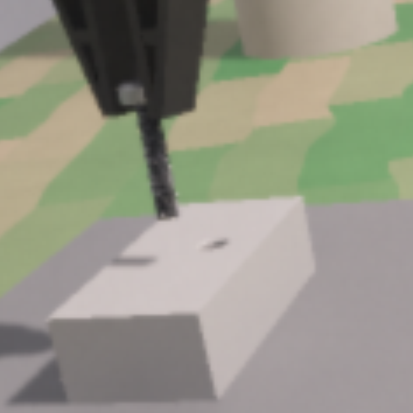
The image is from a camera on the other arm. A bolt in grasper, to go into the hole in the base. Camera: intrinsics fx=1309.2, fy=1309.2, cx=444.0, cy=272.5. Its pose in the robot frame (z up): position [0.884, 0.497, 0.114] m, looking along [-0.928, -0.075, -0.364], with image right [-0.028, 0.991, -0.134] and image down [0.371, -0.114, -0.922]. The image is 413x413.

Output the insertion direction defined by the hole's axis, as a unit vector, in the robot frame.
[0.00, 0.00, -1.00]
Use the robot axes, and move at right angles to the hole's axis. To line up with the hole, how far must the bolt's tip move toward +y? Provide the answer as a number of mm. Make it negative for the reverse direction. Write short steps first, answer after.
Move to the right ≈ 7.4 mm, along [-0.27, 0.96, 0.00]
Move further from the camera ≈ 6.2 mm, along [-0.96, -0.27, 0.00]
y: 7.4 × 0.96 + 6.2 × -0.27 = 5.4 mm
Final answer: 5.4
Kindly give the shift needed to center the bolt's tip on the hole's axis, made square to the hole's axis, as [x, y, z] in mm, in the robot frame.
[-8.0, 5.5, 0.0]
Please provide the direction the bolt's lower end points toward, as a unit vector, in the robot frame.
[0.05, -0.01, -1.00]
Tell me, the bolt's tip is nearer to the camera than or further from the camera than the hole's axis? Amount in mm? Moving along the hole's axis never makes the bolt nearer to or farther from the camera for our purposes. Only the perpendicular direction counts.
Can't tell exactly from this view: somewhere between 11.0 mm nearer and 1.0 mm nearer. A closer look or another angle would help.
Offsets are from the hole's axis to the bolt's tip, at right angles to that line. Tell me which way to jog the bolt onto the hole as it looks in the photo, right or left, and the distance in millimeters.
Right, 7.4 millimeters
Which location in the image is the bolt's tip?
(168, 217)
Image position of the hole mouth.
(212, 244)
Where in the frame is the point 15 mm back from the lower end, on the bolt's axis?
(154, 144)
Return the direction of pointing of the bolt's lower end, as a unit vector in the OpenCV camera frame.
[0.12, 0.94, 0.32]
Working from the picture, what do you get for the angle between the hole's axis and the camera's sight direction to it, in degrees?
72°
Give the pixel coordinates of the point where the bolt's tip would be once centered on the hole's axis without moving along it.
(203, 201)
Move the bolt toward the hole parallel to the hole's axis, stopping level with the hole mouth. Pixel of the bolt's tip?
(178, 260)
